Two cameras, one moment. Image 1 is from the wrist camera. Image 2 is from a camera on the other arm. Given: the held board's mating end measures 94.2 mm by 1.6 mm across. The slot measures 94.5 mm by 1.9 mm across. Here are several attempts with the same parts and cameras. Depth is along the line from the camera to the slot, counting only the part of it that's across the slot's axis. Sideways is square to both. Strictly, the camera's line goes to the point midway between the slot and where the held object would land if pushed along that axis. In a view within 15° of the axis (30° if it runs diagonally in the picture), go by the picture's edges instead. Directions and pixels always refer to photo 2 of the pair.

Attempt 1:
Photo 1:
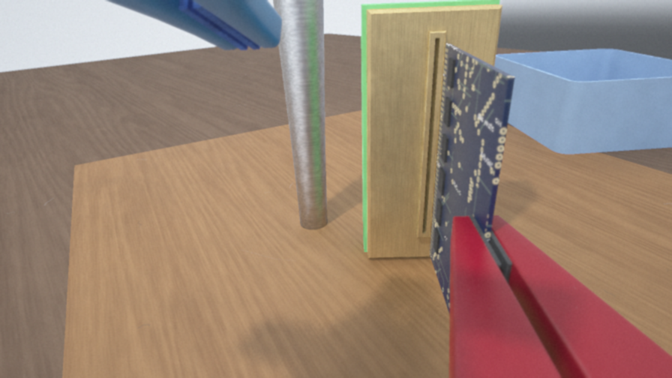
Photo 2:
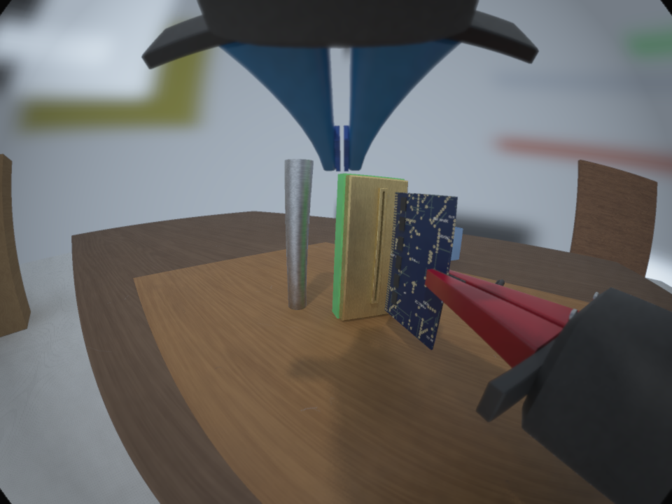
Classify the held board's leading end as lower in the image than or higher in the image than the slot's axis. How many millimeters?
0.0 mm
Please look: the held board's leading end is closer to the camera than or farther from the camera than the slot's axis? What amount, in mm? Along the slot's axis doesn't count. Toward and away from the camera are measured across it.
0.0 mm
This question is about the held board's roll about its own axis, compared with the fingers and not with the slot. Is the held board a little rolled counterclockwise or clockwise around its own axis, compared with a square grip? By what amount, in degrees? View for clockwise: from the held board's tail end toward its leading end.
0°
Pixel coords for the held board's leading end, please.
[391, 254]
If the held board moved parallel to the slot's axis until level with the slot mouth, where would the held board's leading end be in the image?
[379, 248]

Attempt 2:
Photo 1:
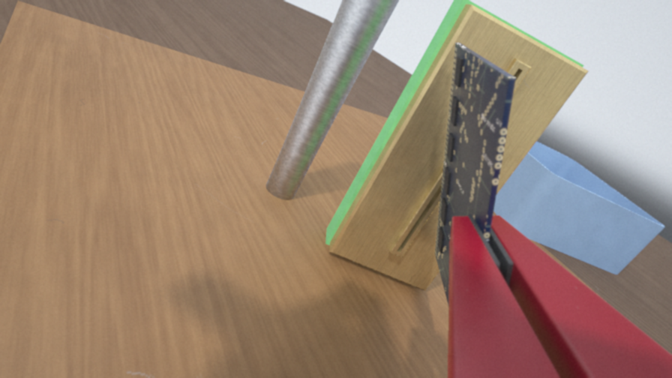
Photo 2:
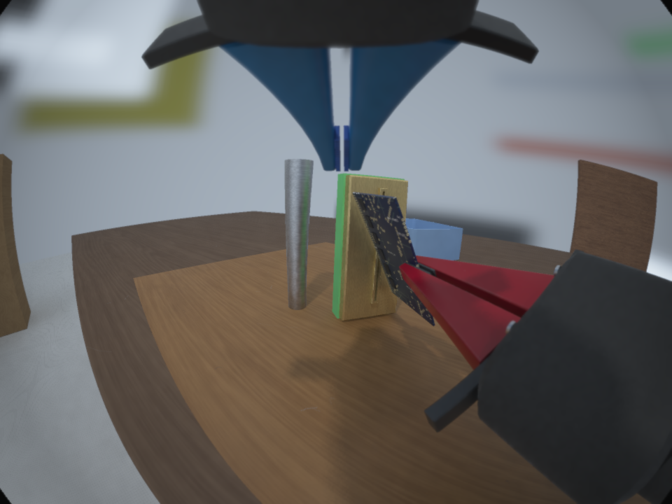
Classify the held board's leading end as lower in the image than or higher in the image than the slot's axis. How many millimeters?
0.3 mm higher
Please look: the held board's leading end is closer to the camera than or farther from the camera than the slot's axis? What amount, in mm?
6.9 mm closer
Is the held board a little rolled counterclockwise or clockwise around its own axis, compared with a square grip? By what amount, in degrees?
1° clockwise
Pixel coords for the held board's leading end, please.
[374, 246]
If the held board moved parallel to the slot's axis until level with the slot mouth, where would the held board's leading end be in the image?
[373, 245]

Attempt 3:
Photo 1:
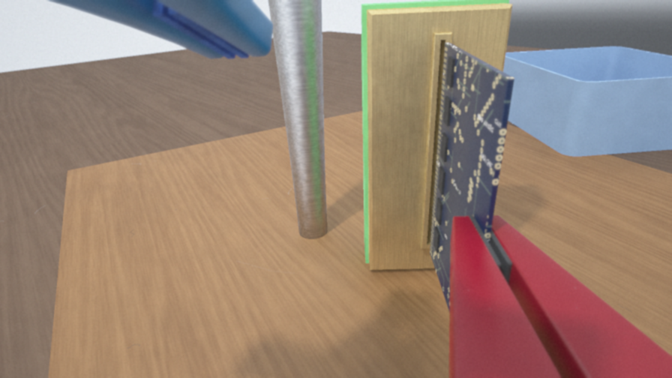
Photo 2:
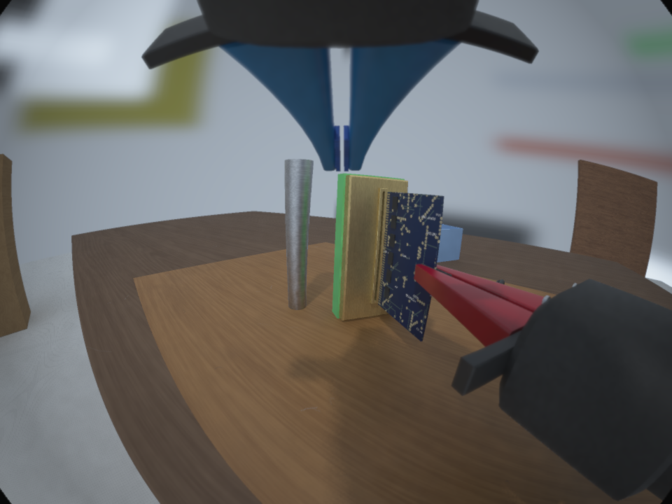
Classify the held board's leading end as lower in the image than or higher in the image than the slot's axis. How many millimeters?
0.0 mm
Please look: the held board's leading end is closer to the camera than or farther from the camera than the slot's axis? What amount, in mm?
0.0 mm
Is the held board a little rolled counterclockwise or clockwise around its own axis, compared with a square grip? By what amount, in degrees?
0°
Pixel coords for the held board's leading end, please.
[384, 250]
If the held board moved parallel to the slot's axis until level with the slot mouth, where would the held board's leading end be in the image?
[379, 248]
